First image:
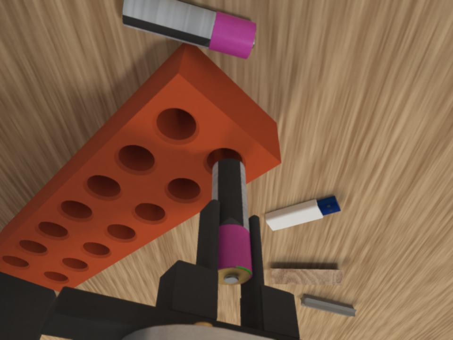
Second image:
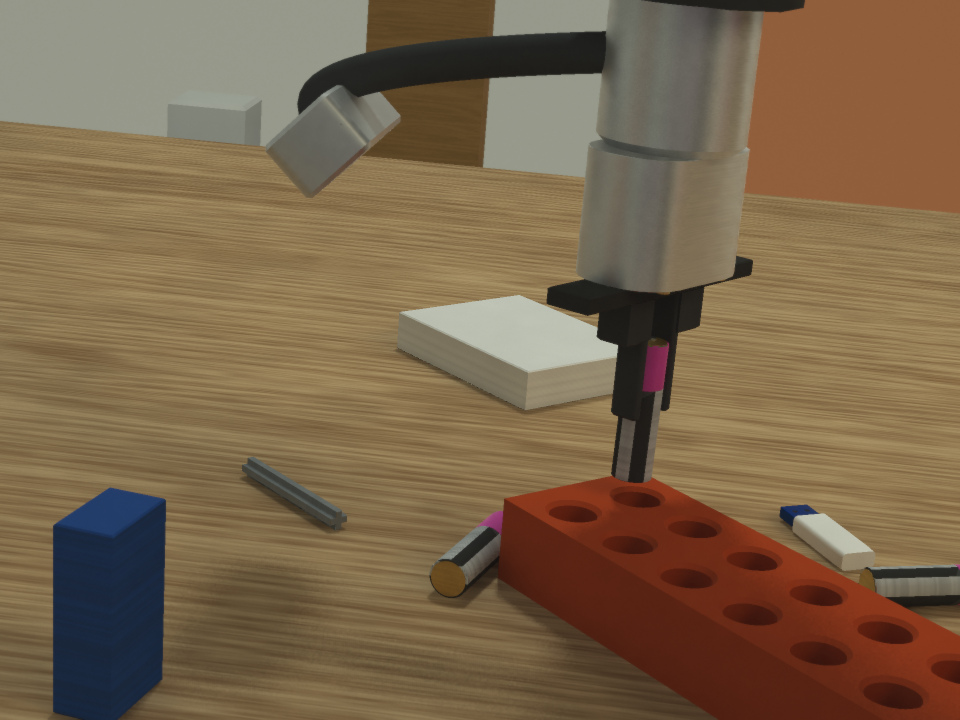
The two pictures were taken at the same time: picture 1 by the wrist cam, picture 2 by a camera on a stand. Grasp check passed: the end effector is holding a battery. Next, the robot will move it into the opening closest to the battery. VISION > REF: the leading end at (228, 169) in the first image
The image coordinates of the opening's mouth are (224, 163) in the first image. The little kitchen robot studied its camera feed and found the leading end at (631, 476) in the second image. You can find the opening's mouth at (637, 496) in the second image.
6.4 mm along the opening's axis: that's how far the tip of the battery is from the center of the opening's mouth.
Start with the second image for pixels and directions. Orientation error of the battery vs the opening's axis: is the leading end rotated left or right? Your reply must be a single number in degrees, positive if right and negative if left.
-1.3

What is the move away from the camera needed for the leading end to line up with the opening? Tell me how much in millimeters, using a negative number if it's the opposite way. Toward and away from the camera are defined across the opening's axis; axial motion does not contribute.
-2.2

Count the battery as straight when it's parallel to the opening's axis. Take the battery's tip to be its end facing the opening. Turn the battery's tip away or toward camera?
away

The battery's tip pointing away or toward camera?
toward

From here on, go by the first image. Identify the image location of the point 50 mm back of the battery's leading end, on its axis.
(231, 276)

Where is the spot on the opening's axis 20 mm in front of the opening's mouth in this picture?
(222, 197)

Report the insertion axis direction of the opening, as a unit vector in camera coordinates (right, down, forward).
[0.03, -0.72, 0.70]

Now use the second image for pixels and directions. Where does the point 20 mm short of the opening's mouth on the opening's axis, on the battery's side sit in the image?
(643, 443)

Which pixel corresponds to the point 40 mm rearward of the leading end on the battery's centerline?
(645, 368)

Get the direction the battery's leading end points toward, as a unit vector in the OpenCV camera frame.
[-0.10, 0.96, 0.26]

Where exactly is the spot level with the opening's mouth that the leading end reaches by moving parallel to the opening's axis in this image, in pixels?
(629, 493)

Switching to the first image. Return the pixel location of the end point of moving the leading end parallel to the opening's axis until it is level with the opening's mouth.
(229, 159)

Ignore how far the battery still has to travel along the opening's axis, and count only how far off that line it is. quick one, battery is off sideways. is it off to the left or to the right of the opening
to the right

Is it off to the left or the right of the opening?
right
